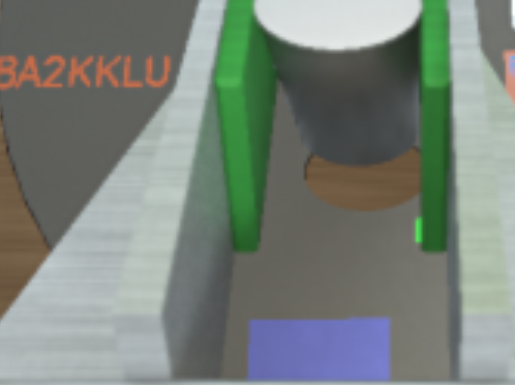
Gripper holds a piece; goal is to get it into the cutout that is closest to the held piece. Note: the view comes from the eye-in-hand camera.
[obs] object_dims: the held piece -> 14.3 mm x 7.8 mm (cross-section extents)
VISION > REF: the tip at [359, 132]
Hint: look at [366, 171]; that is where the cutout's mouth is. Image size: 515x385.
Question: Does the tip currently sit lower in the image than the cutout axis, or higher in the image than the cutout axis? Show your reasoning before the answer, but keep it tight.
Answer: Tip at [359, 132], cutout at [366, 171]
Gap along the axis ≈ 13.5 mm
Pushed straight in, it lands at [362, 154]
Its miss has a component of 17.0 px up in the image
Scale that way ≈ 7.96 px/mm
Offset = 17.0 / 7.96 = 2.1 mm
So: Higher
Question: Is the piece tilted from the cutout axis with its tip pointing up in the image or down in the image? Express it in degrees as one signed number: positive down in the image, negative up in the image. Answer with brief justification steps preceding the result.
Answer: Tip at [359, 132]
50 mm back along its center line: [339, 13]
If it were straight, that would be at [339, 13]
The difference has a component of 0.0 px down in the image
At about 11.22 px/mm, that's 0.0 / 11.22 = 0.0 mm
Its top leans asin(0.0 / 50) = 0° that way
So: 0
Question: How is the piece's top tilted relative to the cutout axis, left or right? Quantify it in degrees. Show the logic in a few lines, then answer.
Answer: Tip at [359, 132]
50 mm back along its center line: [339, 13]
If it were straight, that would be at [339, 13]
The difference has a component of 0.0 px right
At about 11.42 px/mm, that's 0.0 / 11.42 = 0.0 mm
Its top leans asin(0.0 / 50) = 0° that way
So: 0 degrees
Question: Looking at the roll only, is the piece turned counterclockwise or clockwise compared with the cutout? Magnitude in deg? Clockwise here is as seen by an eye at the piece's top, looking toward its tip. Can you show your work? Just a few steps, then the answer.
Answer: Across its tip, its midline runs from [301, 133] to [417, 132]
Matched to the cutout, that would run from [301, 133] to [417, 132]
So it's rolled about 0°
So: 0 degrees
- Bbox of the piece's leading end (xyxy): [301, 100, 417, 165]
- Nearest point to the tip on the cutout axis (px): [363, 150]
